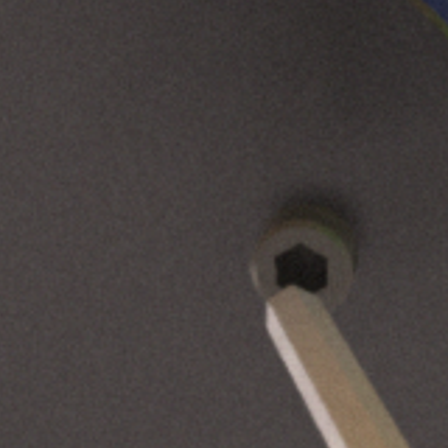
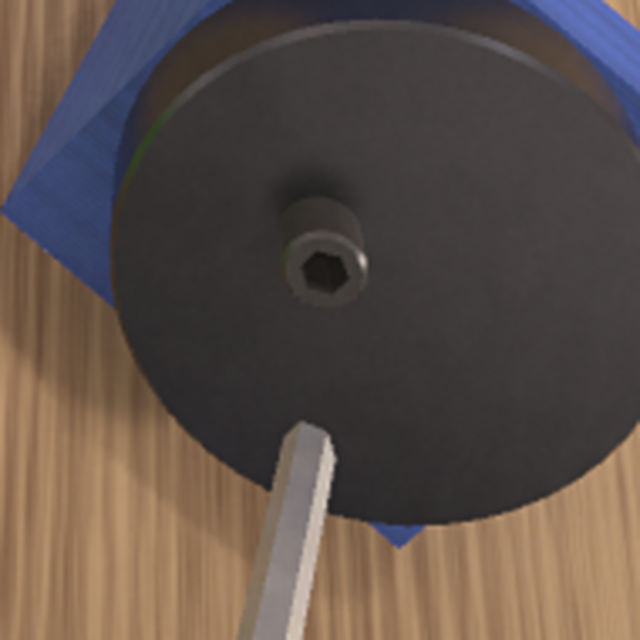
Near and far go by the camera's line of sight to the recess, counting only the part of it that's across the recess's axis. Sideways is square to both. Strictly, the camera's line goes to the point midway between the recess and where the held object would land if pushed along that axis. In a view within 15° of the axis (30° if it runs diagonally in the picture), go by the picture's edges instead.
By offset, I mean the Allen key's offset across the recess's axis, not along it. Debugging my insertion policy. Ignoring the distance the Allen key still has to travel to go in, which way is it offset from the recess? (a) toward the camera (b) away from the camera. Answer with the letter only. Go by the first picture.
a

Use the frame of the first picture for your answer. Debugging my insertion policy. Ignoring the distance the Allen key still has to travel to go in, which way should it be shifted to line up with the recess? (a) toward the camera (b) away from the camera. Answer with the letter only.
b

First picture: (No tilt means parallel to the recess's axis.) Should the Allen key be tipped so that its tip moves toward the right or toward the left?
Its tip should move toward the right.
